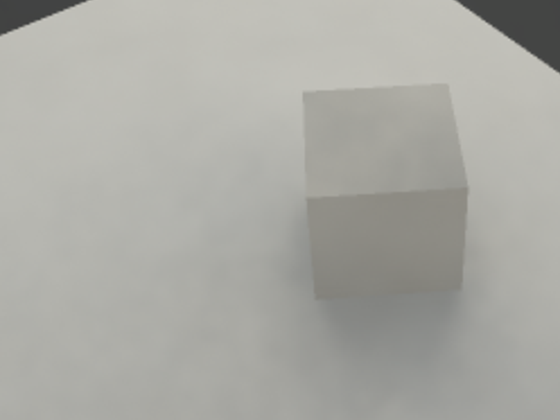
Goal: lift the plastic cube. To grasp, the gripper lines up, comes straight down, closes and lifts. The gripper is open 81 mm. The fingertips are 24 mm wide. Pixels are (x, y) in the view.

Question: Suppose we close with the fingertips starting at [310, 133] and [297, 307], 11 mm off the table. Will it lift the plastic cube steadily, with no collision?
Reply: Yes.
